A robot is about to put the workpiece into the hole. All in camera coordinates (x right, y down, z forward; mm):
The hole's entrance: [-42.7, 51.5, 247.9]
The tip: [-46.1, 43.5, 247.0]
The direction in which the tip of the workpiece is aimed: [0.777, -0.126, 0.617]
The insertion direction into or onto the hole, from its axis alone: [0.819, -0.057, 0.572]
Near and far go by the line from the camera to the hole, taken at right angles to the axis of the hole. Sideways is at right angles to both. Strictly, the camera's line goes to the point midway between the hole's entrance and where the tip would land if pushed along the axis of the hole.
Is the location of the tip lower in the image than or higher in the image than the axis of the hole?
higher
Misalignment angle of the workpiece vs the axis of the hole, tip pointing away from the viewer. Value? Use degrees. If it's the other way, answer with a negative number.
2
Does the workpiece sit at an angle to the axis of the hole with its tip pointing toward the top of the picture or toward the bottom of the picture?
up
